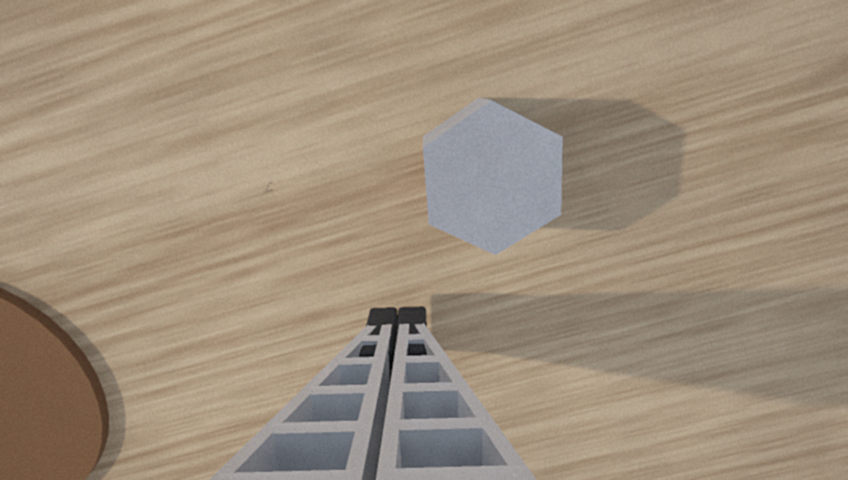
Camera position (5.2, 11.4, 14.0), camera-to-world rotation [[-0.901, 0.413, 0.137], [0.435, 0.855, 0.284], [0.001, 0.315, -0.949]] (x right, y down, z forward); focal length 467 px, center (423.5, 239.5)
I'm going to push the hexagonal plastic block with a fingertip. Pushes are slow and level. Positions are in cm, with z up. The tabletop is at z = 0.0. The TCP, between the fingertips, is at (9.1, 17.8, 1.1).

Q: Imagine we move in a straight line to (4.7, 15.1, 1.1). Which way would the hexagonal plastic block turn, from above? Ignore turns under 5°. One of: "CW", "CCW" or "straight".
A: CCW

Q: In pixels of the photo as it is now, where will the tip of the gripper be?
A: (495, 202)

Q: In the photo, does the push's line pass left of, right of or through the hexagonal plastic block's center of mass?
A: Right of it
